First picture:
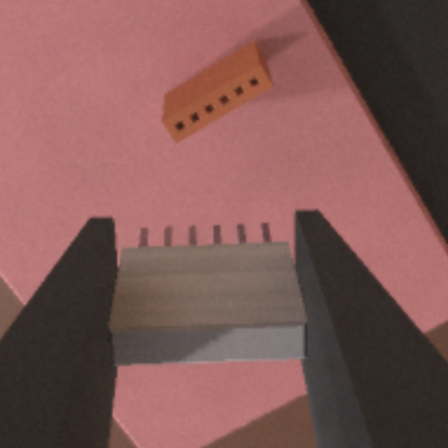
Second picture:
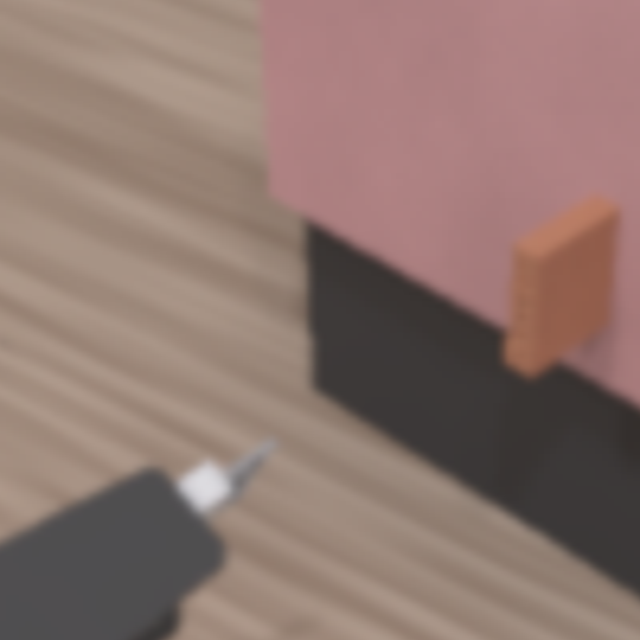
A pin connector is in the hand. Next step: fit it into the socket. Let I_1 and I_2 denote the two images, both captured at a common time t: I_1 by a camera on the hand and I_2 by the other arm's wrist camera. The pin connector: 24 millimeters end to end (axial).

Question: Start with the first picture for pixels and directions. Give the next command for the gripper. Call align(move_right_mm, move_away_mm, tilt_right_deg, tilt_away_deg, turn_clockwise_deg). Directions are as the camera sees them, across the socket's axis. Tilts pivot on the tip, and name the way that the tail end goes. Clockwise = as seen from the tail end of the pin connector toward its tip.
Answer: align(2.2, -0.6, 0, 2, -30)
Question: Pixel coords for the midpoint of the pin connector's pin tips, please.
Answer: x=204, y=228
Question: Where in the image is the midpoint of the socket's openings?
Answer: x=217, y=104
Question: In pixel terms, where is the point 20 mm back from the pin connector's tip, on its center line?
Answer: x=207, y=320
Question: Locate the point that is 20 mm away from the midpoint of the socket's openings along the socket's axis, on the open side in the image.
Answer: x=220, y=152
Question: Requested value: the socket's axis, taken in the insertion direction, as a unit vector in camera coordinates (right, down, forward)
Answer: [-0.02, -0.39, 0.92]
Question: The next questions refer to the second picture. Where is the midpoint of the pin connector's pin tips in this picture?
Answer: x=257, y=468
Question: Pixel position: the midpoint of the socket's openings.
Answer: x=521, y=311
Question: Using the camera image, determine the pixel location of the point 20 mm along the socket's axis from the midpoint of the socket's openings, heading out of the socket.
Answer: x=399, y=390
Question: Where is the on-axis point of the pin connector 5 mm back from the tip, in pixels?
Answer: x=221, y=493
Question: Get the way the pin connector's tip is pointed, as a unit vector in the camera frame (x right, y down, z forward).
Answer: [0.72, -0.52, 0.46]
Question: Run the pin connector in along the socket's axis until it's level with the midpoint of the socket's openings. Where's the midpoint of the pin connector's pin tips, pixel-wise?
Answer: x=526, y=298
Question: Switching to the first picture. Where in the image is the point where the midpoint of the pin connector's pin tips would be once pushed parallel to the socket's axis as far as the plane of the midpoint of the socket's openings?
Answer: x=202, y=108
